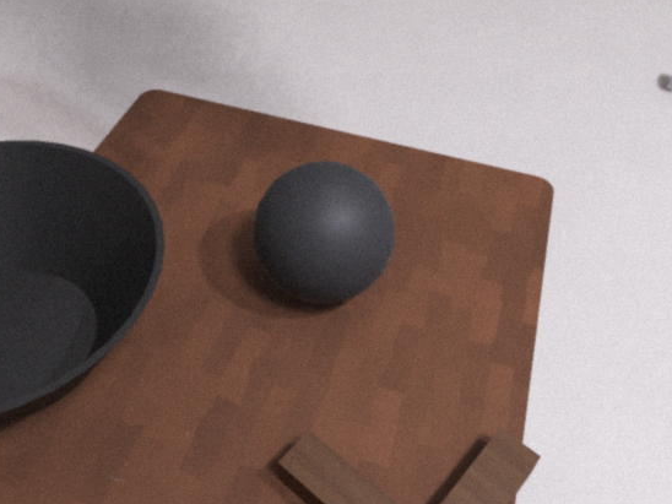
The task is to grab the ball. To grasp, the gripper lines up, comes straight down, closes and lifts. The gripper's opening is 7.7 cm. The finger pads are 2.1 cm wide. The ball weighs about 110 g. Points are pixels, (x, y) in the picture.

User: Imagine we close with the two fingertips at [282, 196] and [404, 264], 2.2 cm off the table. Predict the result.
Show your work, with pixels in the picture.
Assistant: Way in: clear.
The fingers overlap it by 4.7 cm from their tips.
Width at the pads: 6.7 cm
Once gripped, the pads press on it about 20° from head-on.
Weight: about 110 g
Center of mass: [323, 232], 1.7 cm horizontally from the middle of where it's gripped
The pads can hold that.
Answer: It's held firmly, and lifts cleanly.
